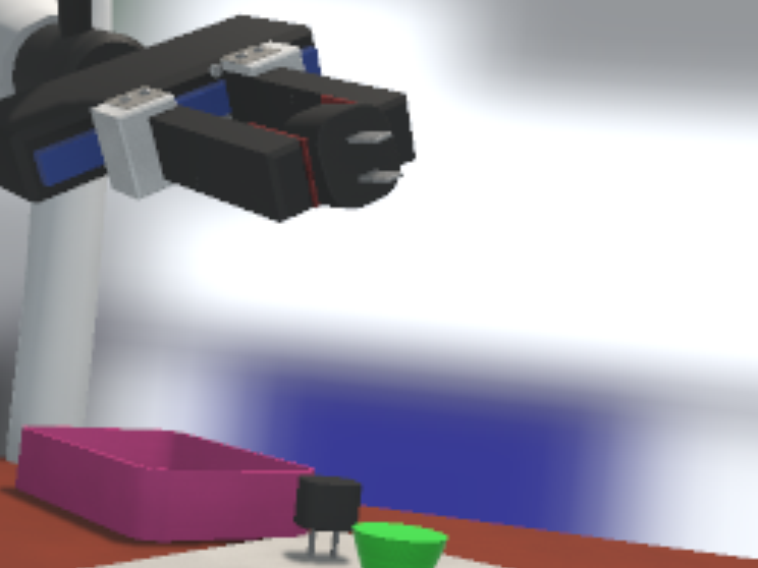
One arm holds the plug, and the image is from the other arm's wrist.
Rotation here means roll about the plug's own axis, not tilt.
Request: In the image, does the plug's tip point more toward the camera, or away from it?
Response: Toward
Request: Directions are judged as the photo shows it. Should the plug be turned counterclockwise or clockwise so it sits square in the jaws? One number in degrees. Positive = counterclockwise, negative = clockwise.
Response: 0
